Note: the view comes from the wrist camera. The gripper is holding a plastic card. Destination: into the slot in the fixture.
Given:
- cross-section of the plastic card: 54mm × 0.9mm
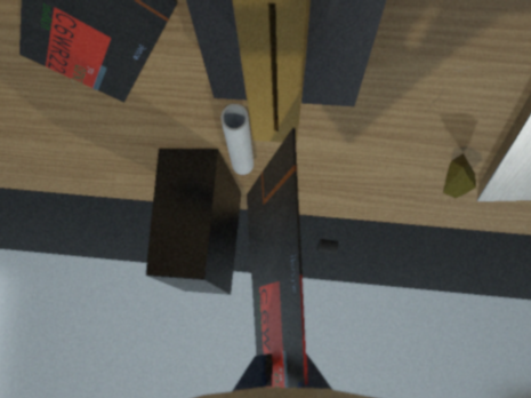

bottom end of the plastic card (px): (265, 167)
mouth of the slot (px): (274, 81)
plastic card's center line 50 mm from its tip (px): (273, 313)
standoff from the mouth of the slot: 0.0271 m
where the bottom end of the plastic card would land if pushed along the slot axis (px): (273, 88)

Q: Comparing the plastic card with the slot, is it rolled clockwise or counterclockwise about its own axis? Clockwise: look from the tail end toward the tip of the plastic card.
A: clockwise

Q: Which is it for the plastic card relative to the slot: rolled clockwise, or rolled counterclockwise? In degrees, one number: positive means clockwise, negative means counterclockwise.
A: 19

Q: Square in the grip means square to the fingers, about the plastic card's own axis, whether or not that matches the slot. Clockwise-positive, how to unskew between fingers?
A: -19°

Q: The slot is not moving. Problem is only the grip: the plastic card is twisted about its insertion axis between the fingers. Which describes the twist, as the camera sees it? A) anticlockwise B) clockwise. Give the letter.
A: B

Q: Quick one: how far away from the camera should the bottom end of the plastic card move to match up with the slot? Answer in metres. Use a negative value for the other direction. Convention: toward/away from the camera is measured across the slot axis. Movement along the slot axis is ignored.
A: -0.0032

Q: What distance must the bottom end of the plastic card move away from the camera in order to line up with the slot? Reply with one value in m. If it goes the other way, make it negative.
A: -0.0032

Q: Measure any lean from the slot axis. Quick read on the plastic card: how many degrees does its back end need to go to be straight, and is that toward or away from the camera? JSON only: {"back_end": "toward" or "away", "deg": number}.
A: {"back_end": "toward", "deg": 5}

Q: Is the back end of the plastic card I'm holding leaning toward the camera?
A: No.

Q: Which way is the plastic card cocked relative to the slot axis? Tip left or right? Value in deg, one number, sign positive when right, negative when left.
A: -9
